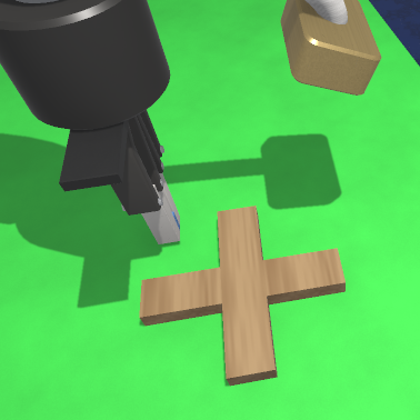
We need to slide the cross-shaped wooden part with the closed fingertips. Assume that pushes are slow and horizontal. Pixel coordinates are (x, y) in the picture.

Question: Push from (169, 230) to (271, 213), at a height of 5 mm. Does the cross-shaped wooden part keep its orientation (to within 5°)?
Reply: No
